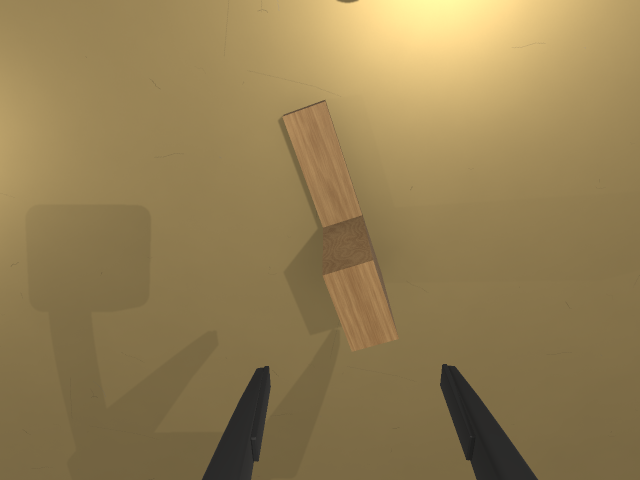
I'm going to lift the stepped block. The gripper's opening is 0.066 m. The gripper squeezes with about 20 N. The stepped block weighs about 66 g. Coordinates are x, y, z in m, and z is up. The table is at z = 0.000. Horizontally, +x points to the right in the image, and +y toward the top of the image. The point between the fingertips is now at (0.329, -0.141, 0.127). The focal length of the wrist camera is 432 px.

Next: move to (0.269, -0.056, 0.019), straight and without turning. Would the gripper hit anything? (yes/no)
no

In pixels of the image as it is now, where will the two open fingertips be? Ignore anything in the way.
(175, 114) and (296, 112)

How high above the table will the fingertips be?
0.019 m

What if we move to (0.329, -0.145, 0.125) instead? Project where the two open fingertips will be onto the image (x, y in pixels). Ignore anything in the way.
(271, 379) and (438, 378)

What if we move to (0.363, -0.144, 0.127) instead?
(357, 382) and (528, 380)
